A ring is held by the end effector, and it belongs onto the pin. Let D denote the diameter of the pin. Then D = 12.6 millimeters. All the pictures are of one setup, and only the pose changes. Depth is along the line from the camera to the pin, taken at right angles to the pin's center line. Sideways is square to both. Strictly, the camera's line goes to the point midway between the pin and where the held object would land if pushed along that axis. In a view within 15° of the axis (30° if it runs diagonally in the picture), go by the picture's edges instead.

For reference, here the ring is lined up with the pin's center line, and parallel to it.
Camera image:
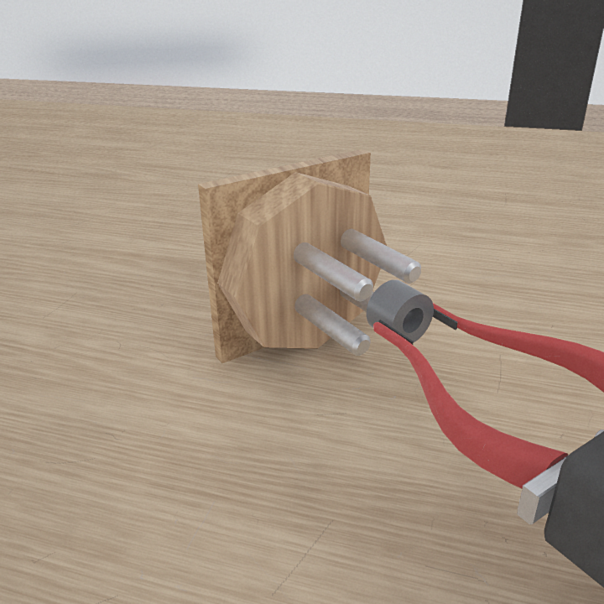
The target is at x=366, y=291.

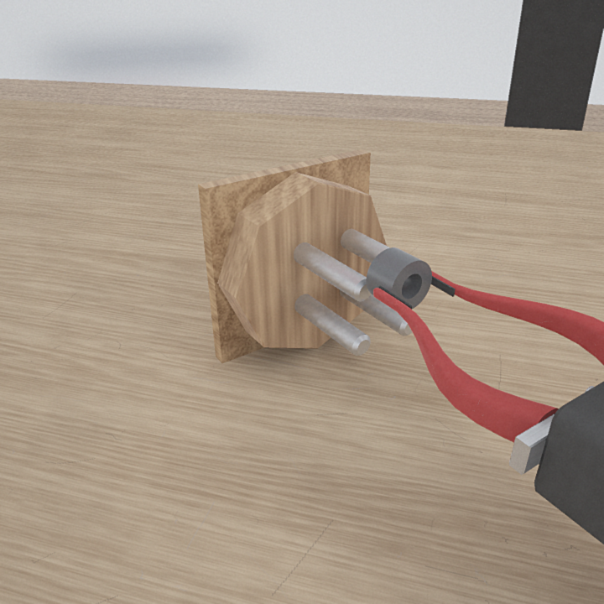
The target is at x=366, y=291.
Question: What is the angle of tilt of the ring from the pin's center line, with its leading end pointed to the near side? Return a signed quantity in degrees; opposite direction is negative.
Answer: 0.0

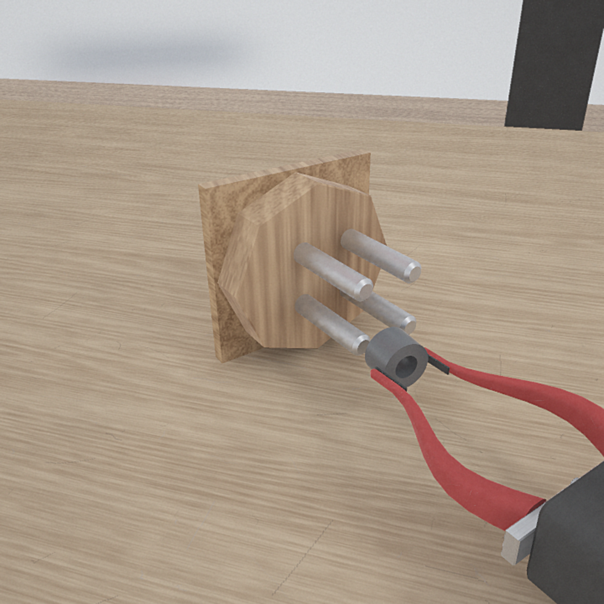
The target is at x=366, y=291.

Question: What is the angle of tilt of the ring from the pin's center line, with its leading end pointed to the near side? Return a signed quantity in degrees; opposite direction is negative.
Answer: -6.3
